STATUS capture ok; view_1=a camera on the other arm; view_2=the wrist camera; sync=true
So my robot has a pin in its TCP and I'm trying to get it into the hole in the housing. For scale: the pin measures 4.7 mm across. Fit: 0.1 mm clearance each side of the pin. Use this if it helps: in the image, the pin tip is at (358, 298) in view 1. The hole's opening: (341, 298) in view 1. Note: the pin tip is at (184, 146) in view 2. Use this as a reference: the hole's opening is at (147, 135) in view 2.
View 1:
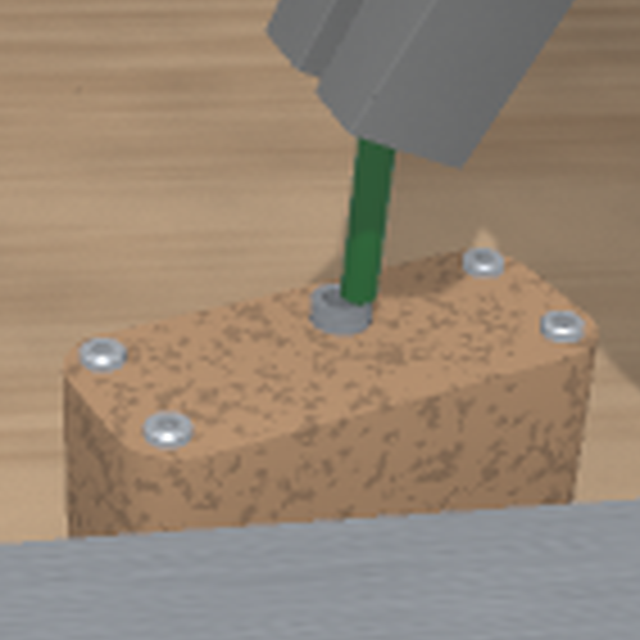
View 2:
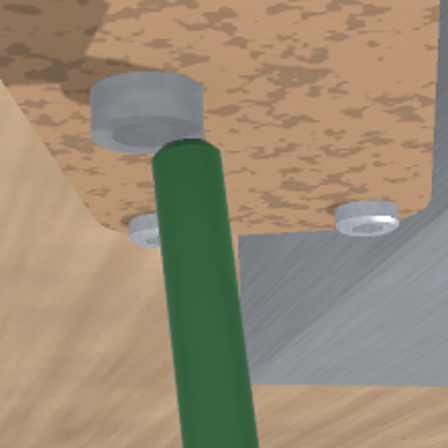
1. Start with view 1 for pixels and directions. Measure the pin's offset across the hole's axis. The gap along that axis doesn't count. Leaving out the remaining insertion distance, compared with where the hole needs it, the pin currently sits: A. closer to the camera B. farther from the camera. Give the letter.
A

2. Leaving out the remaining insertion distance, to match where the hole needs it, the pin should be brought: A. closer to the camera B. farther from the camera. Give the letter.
B

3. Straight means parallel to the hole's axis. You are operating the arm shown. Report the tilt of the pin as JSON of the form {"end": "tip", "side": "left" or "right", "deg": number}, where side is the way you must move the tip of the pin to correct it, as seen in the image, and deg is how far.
{"end": "tip", "side": "right", "deg": 2}

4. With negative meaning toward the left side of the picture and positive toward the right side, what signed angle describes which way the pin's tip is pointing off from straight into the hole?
-2°

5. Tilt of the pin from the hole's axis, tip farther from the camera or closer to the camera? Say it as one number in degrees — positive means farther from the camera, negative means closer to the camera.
5

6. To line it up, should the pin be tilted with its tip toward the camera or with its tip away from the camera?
Tilt it 5° with its tip toward the camera.

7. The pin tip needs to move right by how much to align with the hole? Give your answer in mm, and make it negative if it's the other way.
-2.0
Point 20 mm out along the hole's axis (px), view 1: (351, 152)
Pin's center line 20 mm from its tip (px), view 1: (375, 158)
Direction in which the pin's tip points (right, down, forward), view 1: [-0.08, 0.76, 0.65]
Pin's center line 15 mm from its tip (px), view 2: (212, 374)
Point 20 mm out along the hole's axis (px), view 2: (149, 442)
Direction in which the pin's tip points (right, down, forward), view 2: [-0.13, -0.90, 0.43]
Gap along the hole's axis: 1.2 mm
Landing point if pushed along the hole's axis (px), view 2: (184, 129)
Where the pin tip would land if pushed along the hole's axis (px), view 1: (357, 306)

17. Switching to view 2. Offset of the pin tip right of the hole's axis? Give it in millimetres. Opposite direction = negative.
2.5

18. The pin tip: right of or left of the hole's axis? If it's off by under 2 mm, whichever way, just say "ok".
Right
